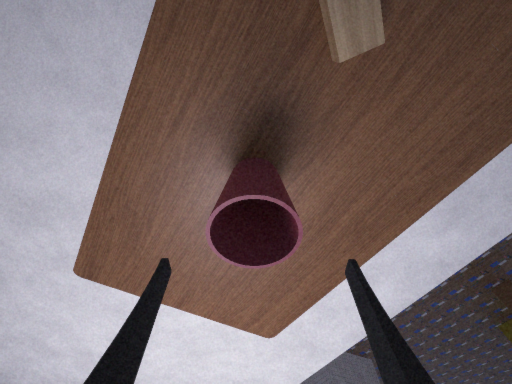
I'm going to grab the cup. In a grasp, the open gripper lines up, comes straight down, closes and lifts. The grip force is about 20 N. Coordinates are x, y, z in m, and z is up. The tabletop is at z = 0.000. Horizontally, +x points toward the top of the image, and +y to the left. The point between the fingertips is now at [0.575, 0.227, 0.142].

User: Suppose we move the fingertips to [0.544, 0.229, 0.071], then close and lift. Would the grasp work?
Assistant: Yes.

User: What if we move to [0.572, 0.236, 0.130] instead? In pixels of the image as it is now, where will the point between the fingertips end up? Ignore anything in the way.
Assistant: [243, 253]

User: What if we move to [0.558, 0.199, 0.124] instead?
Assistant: [298, 261]

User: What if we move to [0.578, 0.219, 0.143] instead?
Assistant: [271, 262]

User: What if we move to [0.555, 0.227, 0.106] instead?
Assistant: [257, 245]

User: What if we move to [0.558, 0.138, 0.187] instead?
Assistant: [450, 367]

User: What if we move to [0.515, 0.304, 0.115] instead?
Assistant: [162, 290]

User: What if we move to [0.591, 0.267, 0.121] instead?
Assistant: [192, 221]

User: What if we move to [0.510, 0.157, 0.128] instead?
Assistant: [348, 308]
